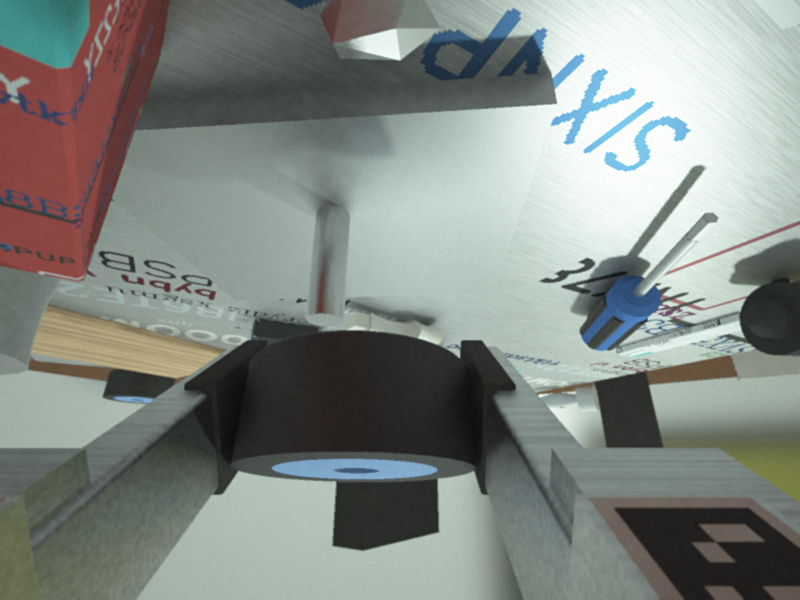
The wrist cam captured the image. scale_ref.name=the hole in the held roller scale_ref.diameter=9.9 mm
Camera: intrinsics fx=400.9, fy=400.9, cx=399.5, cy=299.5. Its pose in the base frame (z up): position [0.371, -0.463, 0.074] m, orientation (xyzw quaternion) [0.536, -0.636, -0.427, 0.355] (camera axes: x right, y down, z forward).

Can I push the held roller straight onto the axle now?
Not yet. Swing the held roller's rear end 7° further from the camera, pivoting on its leading end. Move the held roller 10 mm to the left. Then slide it straight on.
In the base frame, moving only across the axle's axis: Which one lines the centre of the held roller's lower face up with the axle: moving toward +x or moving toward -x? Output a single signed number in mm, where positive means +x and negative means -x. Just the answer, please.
3
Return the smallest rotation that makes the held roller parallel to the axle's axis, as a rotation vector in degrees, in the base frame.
[-2, -7, 0]
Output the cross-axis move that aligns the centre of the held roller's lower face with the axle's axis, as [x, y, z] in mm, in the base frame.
[2.8, 9.4, 0.0]
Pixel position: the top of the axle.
(324, 320)
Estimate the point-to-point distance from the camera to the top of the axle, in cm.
10.4 cm
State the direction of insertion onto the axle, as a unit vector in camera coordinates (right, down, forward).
[0.01, -0.92, 0.38]
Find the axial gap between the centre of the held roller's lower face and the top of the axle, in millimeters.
13 mm
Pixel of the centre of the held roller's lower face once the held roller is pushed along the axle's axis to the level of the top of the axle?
(363, 321)
